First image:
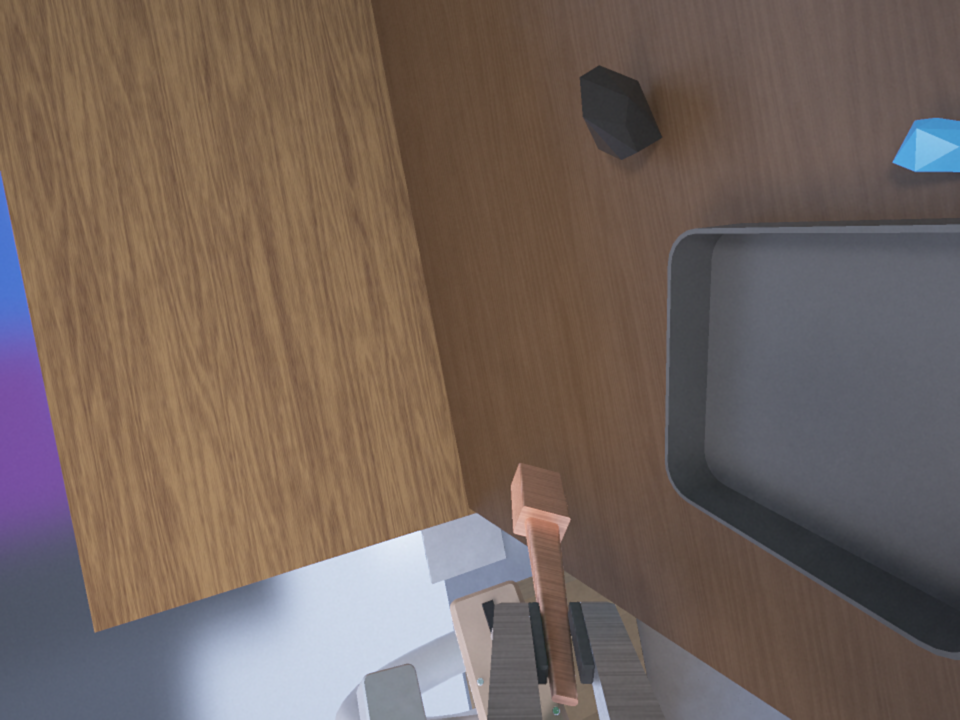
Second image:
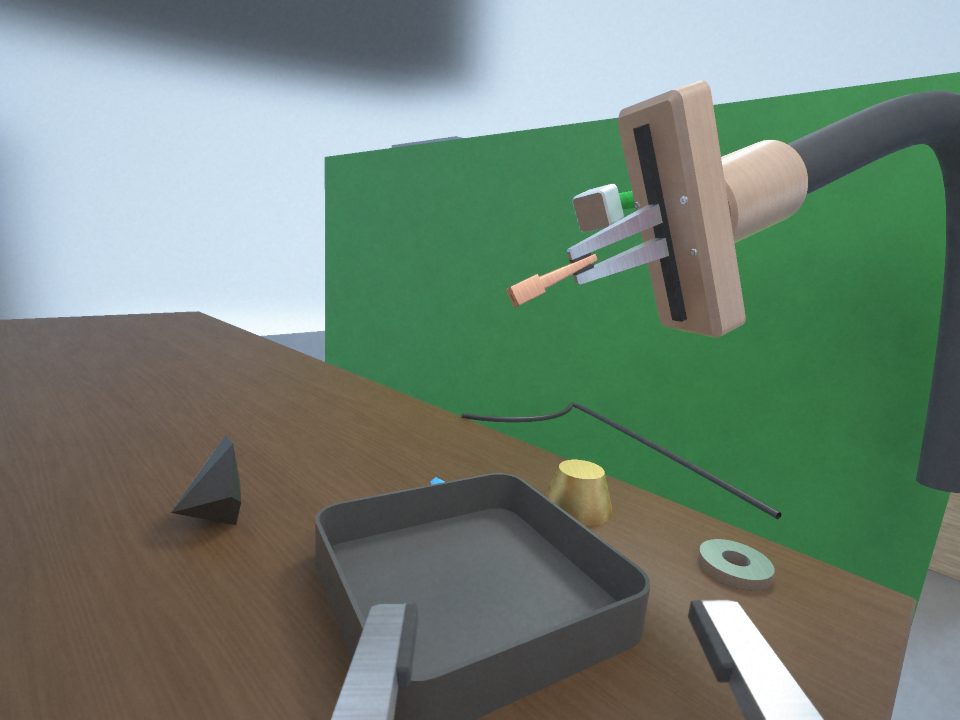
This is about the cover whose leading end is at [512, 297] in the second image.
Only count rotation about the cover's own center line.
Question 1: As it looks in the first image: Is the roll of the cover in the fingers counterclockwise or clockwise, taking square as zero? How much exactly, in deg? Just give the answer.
16° clockwise
